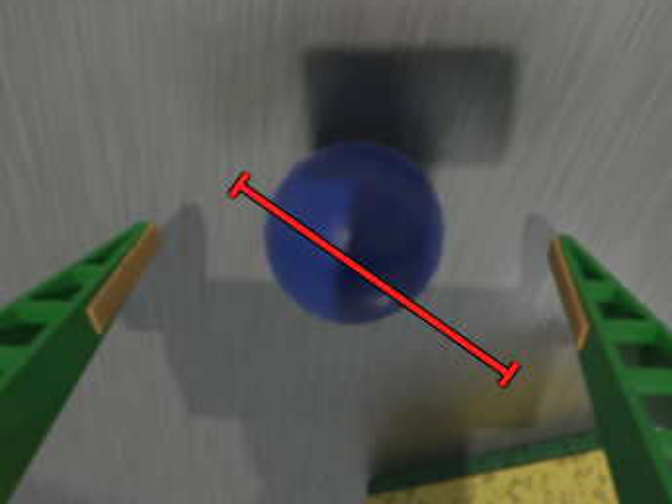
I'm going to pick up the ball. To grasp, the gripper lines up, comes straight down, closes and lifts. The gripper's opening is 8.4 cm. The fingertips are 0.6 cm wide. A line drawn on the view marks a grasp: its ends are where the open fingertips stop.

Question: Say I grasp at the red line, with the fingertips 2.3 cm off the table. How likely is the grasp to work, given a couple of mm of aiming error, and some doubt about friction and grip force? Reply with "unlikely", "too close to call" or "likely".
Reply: likely
